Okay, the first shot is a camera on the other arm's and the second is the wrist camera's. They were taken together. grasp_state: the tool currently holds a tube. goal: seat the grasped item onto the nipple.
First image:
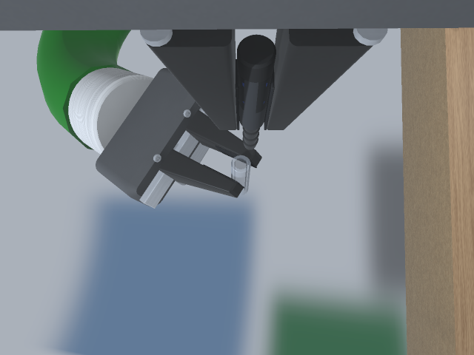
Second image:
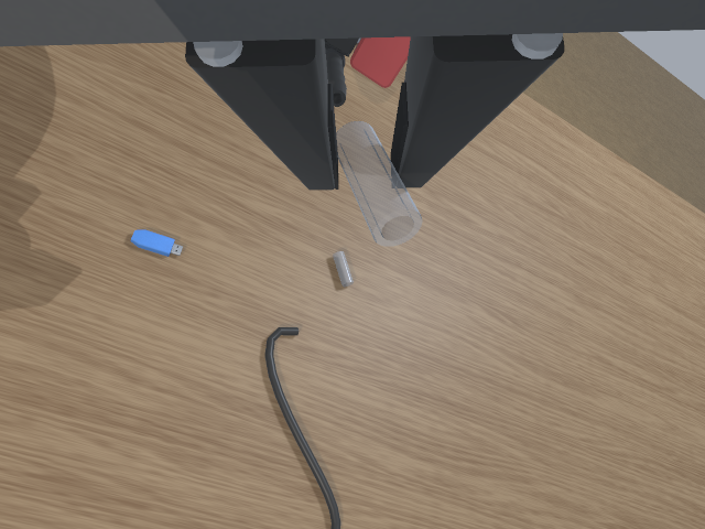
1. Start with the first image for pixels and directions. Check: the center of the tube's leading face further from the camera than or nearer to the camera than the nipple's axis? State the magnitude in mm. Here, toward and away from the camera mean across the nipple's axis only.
nearer, 0.4 mm

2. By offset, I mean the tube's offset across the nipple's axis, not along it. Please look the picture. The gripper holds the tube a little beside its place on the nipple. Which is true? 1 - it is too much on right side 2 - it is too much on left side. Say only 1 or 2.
2

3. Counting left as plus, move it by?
-4.1 mm

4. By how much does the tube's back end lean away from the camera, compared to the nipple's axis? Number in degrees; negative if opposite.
-13

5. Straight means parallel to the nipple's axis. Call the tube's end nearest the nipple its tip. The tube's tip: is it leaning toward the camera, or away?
away
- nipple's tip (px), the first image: (250, 144)
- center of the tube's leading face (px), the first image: (240, 163)
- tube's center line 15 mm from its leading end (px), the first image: (240, 176)
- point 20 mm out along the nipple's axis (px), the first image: (249, 158)
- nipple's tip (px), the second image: (337, 98)
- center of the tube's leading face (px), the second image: (353, 139)
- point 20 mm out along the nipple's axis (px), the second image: (341, 134)
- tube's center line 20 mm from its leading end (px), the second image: (381, 194)
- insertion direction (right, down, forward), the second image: [-0.09, -0.72, 0.69]
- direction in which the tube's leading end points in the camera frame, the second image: [-0.29, -0.75, 0.59]
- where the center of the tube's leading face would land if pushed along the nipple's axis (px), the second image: (344, 86)
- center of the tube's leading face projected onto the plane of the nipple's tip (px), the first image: (240, 144)

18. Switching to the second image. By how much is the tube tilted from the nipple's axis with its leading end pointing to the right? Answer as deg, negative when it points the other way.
-11

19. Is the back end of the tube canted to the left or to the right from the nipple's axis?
right

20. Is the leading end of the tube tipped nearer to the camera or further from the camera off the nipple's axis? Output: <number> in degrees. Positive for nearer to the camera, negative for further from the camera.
7
